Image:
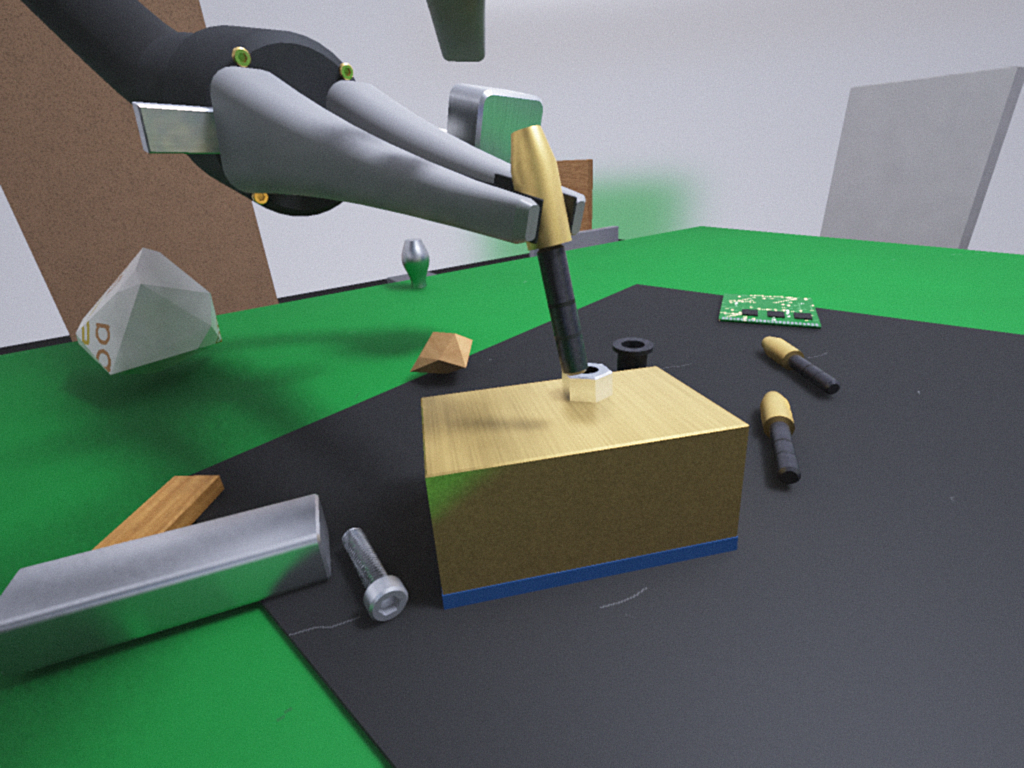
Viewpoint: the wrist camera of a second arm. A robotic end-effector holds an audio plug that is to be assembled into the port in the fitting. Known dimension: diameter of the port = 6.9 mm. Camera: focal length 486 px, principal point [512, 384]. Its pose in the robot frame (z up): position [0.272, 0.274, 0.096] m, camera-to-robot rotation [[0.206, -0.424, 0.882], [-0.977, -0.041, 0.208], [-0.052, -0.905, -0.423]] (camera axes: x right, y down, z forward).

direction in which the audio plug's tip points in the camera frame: [0.23, 0.93, 0.29]

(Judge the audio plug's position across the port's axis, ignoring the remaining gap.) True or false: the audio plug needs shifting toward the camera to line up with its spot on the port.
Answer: False
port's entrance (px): [586, 369]

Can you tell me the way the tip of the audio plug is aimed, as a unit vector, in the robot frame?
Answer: [-0.09, -0.20, -0.97]
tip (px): [575, 372]

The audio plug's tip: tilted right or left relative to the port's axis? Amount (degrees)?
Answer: 10 degrees right

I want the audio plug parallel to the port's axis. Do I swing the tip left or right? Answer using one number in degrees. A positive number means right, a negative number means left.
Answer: -10

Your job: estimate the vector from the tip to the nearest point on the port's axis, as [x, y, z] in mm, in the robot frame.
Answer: [21.0, -1.0, -1.6]
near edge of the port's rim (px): [586, 374]

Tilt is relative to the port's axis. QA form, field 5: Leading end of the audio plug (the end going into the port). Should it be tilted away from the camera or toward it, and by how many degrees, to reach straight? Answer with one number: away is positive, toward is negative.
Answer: 2°

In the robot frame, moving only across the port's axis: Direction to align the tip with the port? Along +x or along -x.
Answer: +x
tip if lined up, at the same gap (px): [586, 347]
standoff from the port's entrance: 6.7 mm
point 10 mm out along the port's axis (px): [586, 335]

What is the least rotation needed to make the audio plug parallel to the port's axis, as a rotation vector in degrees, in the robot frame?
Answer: [10, -1, -1]
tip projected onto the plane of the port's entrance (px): [576, 398]
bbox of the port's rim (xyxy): [574, 366, 599, 374]
